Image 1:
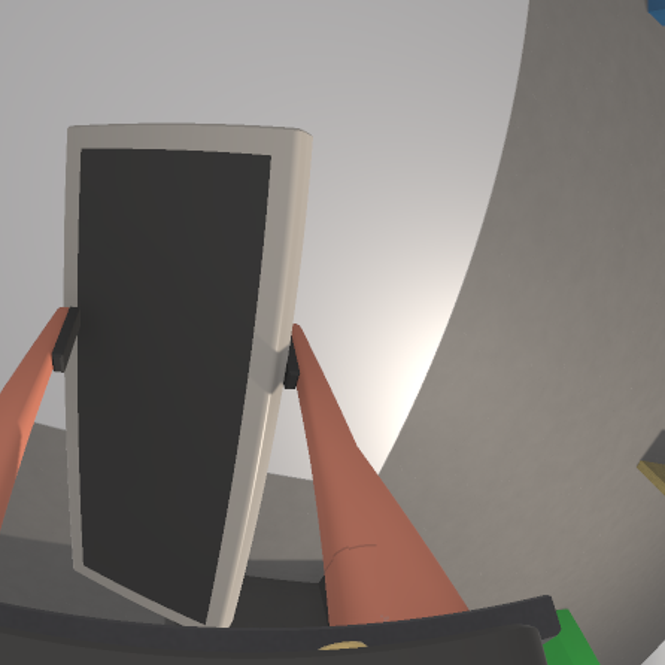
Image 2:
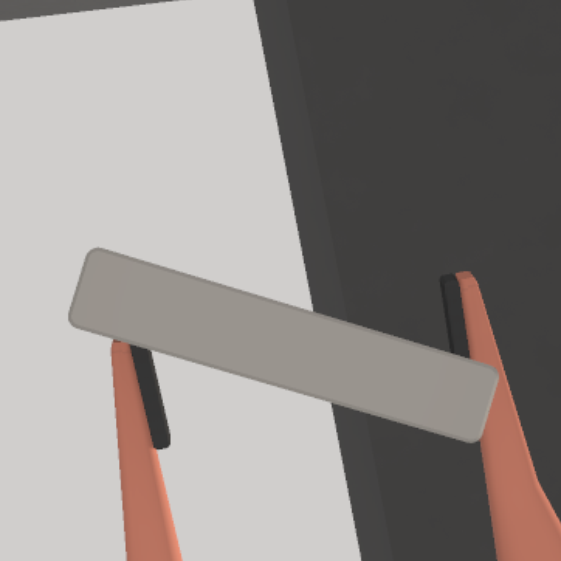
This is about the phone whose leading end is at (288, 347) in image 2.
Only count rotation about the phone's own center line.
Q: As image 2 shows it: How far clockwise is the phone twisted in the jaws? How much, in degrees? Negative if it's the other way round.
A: 28

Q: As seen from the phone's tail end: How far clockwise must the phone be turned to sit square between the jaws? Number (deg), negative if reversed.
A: 28

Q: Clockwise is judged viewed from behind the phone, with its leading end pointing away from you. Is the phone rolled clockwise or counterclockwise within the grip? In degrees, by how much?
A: counterclockwise, 28 degrees
